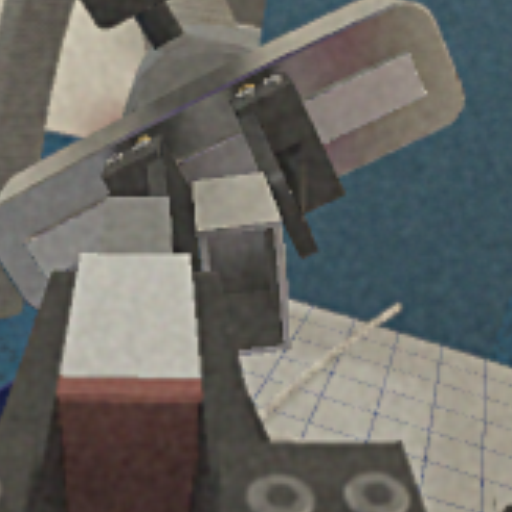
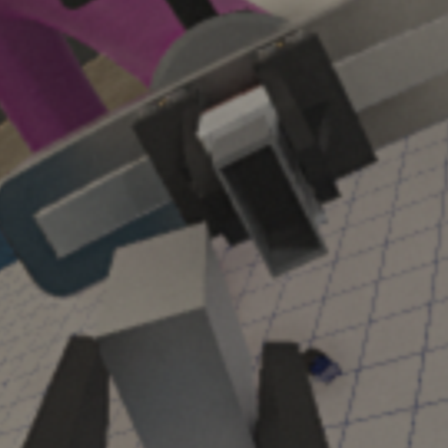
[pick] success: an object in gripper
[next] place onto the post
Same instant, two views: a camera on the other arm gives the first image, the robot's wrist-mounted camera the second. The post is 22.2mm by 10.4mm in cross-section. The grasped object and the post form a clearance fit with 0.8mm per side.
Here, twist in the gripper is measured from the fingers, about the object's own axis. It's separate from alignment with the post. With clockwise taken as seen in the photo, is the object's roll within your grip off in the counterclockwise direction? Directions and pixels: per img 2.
Yes
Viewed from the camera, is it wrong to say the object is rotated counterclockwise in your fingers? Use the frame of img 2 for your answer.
No
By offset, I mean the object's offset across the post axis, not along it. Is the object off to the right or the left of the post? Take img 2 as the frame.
It's off to the left.
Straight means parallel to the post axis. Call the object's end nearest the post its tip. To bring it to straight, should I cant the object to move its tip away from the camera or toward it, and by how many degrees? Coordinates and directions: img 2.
Tip away from the camera, 6°
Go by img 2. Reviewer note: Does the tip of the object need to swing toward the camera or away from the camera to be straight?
The tip needs to swing 6° away from the camera.
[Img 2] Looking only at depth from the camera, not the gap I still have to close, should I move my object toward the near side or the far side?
Toward the near side.
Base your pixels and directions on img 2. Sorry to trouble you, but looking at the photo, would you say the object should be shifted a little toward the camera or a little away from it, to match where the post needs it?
toward
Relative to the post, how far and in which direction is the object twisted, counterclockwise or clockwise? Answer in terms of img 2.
It's twisted 10° clockwise.
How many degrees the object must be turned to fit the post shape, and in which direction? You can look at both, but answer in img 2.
10° counterclockwise
